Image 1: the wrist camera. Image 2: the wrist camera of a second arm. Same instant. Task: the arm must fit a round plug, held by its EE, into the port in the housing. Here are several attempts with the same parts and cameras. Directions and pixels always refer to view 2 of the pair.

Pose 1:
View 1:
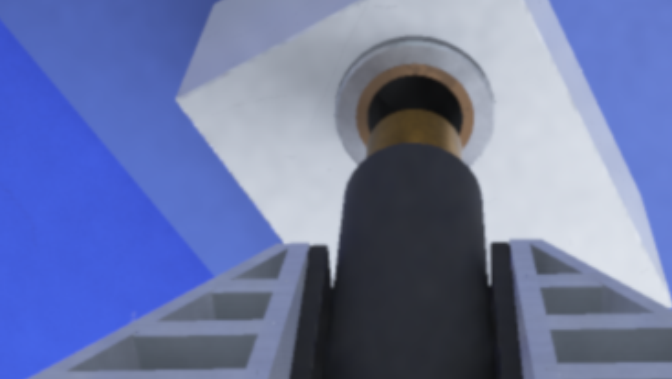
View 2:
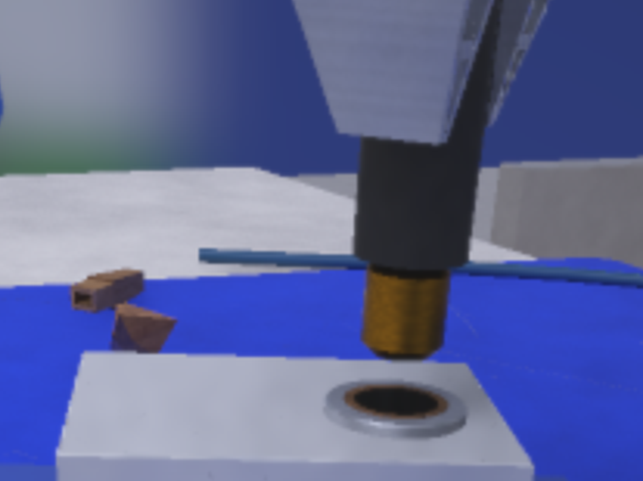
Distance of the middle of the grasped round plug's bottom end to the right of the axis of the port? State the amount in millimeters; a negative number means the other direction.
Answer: 0.0

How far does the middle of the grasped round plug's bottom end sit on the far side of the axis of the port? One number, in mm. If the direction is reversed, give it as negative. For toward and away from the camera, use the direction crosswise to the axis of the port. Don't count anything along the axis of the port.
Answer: 0.0

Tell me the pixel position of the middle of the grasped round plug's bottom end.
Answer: (400, 353)

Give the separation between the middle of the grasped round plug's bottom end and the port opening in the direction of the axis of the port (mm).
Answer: 7.3 mm

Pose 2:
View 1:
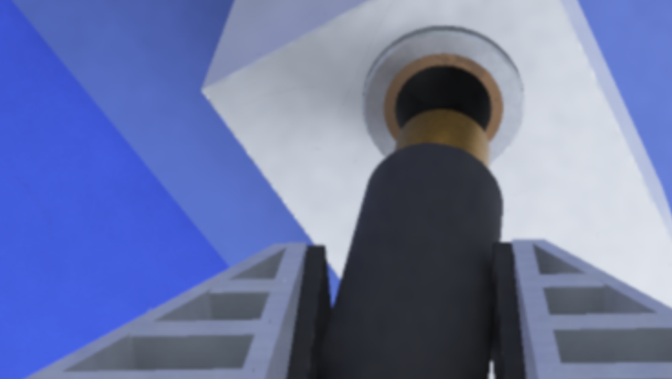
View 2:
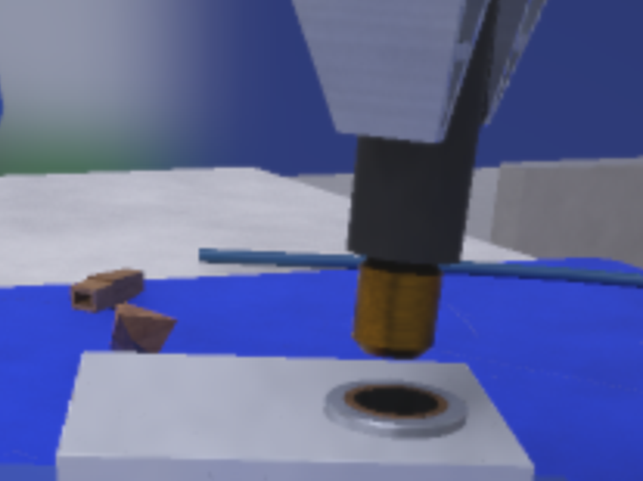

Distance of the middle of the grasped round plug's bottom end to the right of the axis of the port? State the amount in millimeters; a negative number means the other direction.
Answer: -1.4

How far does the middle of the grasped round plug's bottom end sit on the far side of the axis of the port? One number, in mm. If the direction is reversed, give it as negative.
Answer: +0.4

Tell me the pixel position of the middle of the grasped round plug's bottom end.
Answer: (390, 353)

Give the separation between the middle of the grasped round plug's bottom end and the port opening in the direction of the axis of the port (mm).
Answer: 7.1 mm

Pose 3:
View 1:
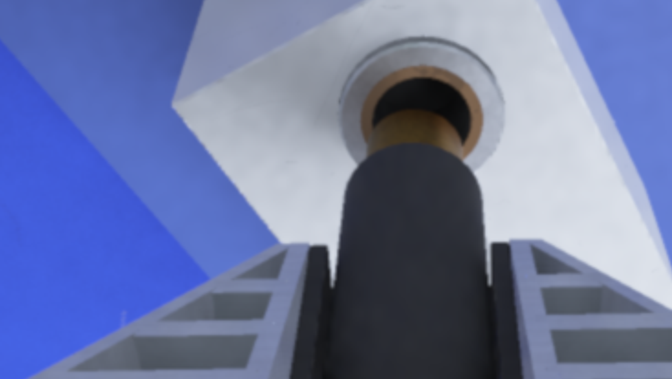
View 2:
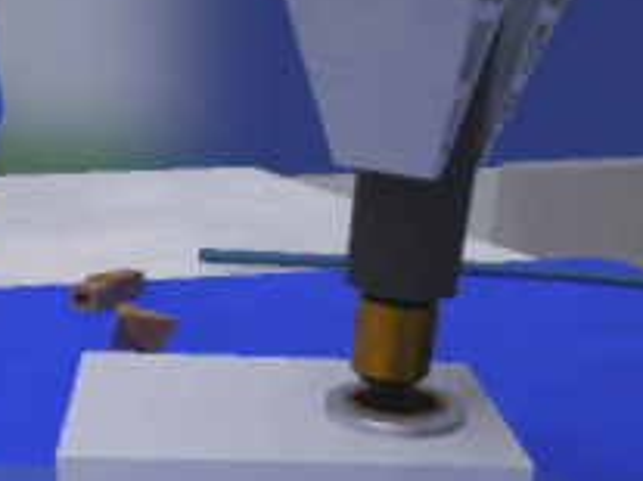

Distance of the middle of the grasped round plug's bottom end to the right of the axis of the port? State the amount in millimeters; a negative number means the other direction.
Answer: -1.5

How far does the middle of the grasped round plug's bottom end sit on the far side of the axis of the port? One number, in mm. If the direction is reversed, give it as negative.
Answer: +1.6

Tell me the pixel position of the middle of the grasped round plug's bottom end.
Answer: (387, 380)

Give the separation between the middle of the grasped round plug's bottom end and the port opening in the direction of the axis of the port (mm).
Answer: 2.6 mm

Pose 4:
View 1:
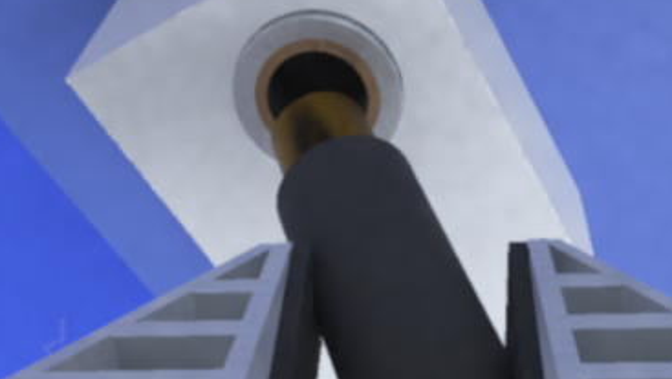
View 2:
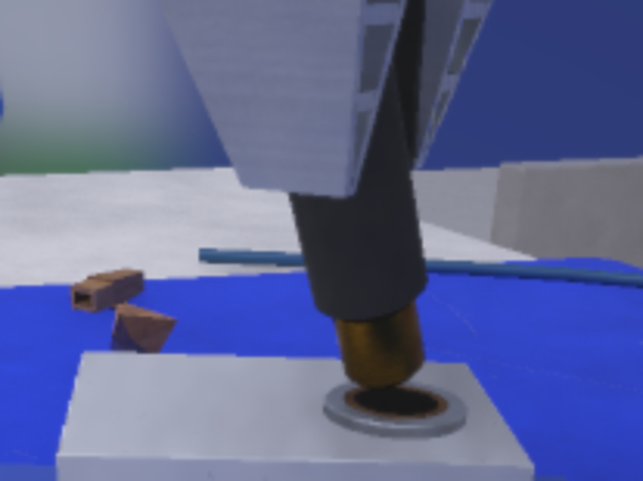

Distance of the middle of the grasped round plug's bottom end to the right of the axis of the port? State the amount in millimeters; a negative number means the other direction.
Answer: -1.8

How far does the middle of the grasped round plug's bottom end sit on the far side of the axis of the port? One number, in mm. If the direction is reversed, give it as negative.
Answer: +0.6

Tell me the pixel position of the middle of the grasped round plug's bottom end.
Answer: (386, 373)

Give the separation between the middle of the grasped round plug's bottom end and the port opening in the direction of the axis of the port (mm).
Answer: 3.9 mm
